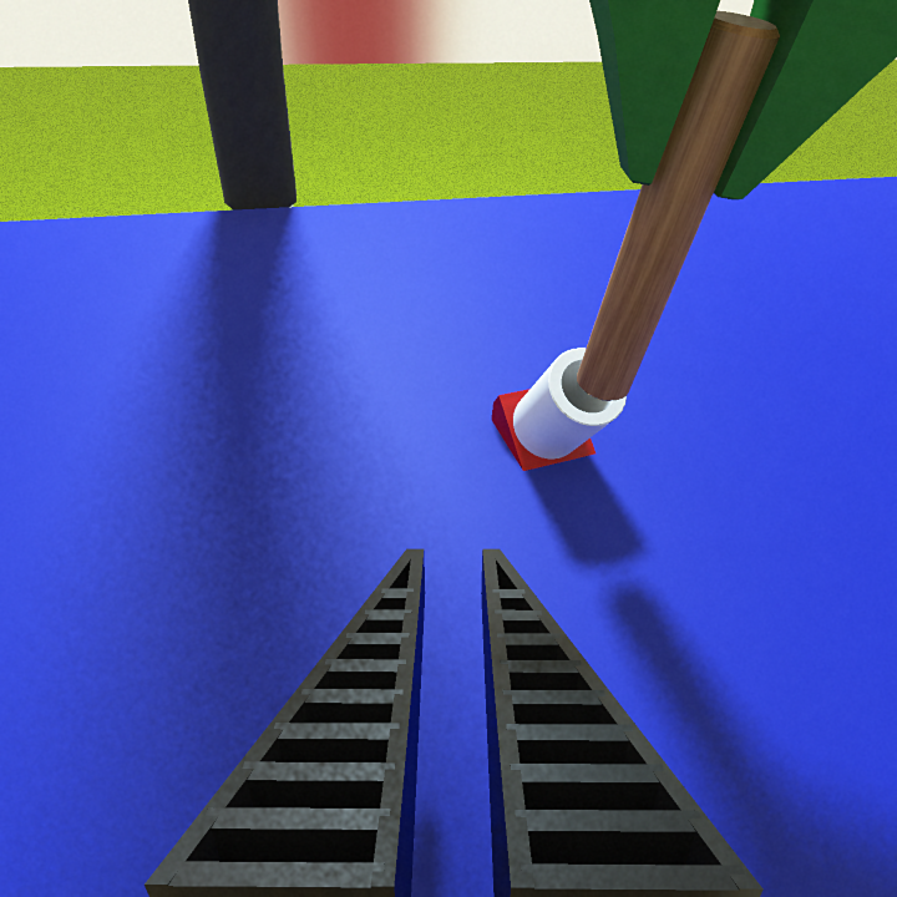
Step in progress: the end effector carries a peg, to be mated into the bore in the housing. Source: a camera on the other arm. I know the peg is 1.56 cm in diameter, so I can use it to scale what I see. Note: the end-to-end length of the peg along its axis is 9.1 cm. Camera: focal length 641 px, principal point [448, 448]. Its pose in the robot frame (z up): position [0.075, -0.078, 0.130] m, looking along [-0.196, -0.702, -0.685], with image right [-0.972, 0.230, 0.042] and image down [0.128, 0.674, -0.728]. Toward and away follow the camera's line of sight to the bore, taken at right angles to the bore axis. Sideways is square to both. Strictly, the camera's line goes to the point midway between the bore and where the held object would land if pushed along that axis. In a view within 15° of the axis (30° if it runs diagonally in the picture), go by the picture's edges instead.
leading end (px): [601, 386]
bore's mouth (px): [588, 385]
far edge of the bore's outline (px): [606, 369]
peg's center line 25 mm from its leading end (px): [629, 313]
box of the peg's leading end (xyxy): [579, 371, 623, 400]
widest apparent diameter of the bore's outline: 58 px
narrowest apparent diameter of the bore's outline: 49 px
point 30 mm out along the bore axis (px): [635, 342]
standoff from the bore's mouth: 11 mm
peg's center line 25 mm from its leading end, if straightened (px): [644, 348]
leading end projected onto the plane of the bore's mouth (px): [586, 399]
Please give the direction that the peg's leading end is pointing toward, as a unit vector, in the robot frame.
[0.08, -0.05, -1.00]
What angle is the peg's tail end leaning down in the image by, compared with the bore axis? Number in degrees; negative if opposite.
-22
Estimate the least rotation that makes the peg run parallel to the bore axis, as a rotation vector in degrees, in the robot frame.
[-27, 0, -2]
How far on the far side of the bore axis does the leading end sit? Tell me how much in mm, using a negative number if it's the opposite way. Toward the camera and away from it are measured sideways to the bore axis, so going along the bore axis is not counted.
-4
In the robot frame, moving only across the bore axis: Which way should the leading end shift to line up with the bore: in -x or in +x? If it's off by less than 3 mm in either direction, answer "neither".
neither
